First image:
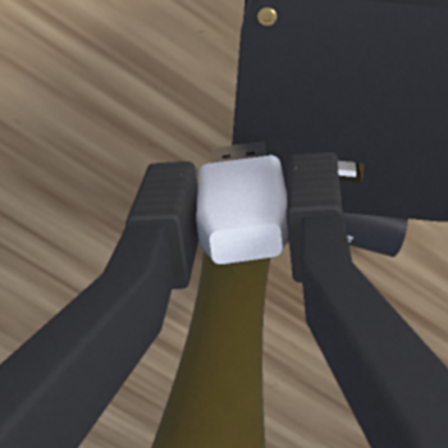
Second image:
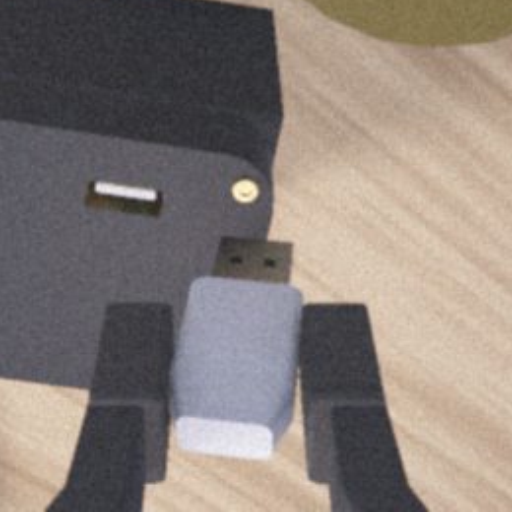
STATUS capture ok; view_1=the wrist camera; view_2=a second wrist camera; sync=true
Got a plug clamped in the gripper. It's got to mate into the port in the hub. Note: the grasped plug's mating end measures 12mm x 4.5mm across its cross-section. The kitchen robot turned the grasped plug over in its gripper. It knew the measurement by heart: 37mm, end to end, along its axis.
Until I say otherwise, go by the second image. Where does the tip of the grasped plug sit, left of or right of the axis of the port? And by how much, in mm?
Right, 22.3 mm

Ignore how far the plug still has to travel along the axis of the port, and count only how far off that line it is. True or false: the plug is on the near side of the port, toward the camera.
False

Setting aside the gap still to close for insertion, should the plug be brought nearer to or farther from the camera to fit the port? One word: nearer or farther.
nearer

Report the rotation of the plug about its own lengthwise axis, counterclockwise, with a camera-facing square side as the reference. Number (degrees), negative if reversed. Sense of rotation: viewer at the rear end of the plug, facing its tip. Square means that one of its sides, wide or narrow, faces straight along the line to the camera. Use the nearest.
7.4

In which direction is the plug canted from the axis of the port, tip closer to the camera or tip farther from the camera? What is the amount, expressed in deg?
Closer, 5.5°

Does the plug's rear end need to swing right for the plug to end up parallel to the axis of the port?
Yes

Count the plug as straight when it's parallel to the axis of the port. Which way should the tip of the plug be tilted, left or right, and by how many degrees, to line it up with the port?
Left, 7.5 degrees

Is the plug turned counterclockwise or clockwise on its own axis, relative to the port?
Counterclockwise

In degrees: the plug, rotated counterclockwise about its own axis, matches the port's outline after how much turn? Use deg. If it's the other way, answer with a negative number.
-10.1
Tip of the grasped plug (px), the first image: (238, 153)
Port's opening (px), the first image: (335, 170)
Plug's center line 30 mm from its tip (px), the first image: (244, 223)
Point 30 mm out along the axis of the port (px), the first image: (342, 256)
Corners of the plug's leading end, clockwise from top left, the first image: (210, 147), (263, 140), (265, 159), (213, 165)
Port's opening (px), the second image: (124, 199)
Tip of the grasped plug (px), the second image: (257, 248)
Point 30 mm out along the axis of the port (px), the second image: (98, 325)
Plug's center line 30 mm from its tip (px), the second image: (231, 397)
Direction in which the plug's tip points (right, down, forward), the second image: [0.14, -0.47, 0.87]
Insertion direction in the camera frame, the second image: [0.00, -0.40, 0.92]
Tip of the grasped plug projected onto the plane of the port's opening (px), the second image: (257, 238)
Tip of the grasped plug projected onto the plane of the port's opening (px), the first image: (239, 146)

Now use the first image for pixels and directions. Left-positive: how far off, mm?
22.5 mm
